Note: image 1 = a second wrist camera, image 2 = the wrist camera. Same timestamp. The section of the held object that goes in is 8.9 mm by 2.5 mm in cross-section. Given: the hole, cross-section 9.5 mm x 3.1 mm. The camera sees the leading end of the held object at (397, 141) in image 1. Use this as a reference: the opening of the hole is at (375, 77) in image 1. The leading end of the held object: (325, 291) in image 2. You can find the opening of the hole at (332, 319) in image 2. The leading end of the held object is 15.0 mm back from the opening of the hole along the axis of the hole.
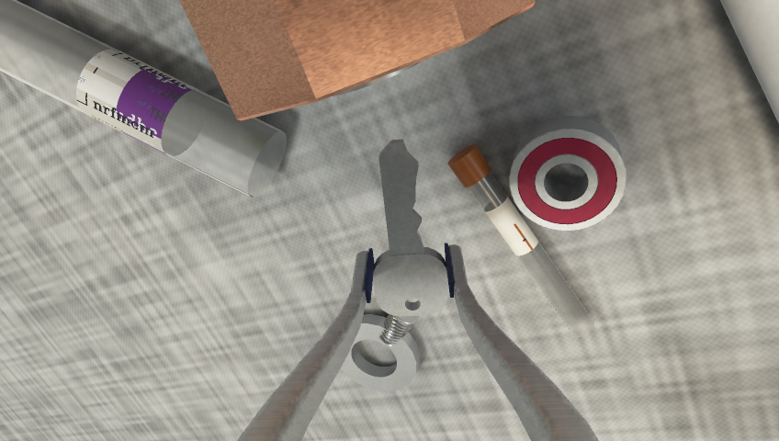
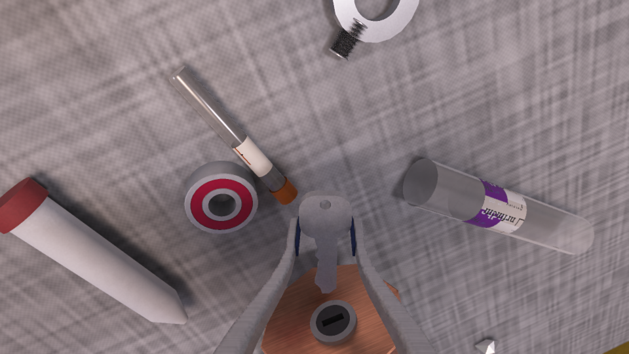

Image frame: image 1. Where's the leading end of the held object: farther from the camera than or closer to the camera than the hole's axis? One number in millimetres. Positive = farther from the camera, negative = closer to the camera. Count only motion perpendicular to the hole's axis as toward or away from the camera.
3.2
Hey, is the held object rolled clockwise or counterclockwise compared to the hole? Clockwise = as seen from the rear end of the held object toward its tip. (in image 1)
clockwise
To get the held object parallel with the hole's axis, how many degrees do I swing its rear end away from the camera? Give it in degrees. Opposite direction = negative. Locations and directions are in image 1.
-6
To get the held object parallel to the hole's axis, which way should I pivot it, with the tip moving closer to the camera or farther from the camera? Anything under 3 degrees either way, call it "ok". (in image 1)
farther
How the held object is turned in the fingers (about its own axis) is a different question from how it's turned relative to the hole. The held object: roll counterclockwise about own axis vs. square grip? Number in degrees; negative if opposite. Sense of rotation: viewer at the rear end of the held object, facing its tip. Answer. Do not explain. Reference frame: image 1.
0
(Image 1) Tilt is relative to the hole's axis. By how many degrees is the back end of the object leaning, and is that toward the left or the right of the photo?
14°, toward the left.
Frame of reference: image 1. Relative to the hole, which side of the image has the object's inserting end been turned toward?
Right
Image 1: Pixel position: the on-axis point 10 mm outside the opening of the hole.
(392, 122)
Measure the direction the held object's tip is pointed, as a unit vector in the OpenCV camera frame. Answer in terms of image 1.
[-0.10, -0.88, -0.46]
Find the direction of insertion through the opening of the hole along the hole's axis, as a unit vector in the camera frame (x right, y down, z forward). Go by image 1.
[-0.35, -0.87, -0.36]
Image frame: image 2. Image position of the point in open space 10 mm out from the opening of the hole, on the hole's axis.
(326, 305)
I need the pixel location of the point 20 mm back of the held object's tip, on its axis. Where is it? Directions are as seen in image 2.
(325, 253)
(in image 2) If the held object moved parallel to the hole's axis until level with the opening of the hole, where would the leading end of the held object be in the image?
(334, 313)
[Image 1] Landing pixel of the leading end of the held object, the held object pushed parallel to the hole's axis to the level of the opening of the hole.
(373, 76)
